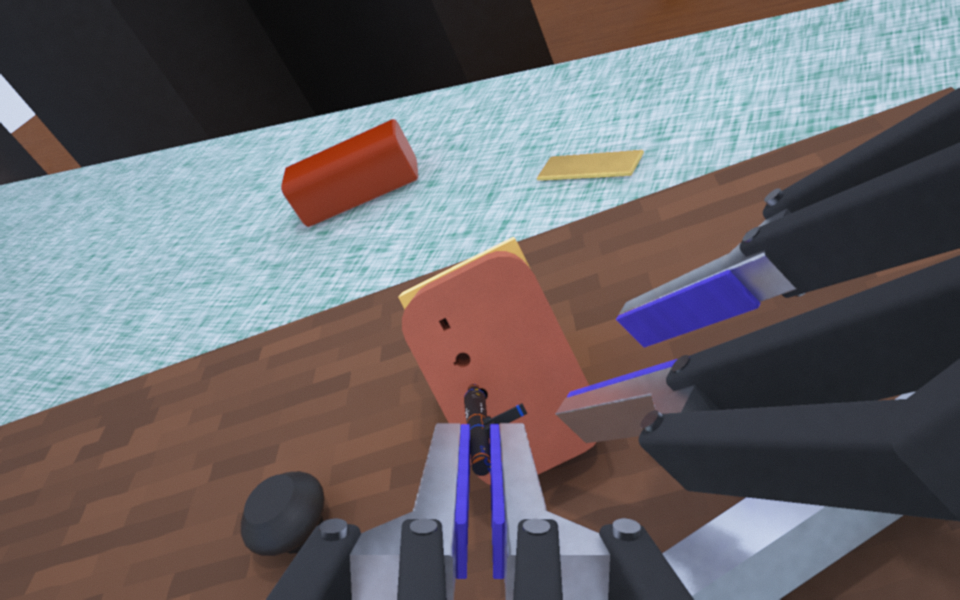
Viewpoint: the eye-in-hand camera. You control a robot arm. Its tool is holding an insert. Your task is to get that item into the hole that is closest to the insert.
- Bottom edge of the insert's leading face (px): [473, 396]

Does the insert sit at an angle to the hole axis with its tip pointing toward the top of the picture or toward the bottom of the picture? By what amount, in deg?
0 degrees

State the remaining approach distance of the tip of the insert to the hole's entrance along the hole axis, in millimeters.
Unclear when looking along the axis: about 0 to 5 mm. A side view would settle it.

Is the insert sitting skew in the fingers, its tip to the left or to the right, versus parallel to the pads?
Left

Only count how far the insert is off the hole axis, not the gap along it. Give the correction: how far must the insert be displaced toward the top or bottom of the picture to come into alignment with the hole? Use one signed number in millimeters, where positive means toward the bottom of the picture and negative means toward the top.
+1.9 mm

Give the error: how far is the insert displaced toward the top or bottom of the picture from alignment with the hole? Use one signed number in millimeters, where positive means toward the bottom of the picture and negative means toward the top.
-1.9 mm
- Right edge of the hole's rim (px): [488, 394]
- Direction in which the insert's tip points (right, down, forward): [-0.03, -0.12, 0.99]

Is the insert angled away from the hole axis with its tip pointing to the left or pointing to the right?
Left

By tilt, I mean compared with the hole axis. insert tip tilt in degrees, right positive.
-2
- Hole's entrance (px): [480, 394]

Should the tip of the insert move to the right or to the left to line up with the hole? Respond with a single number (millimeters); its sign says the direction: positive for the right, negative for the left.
2.2

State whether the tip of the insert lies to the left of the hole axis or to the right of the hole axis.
Left
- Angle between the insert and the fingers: 7 degrees
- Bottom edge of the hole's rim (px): [480, 401]
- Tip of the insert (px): [473, 390]
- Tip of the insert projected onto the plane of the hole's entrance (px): [473, 389]
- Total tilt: 2 degrees
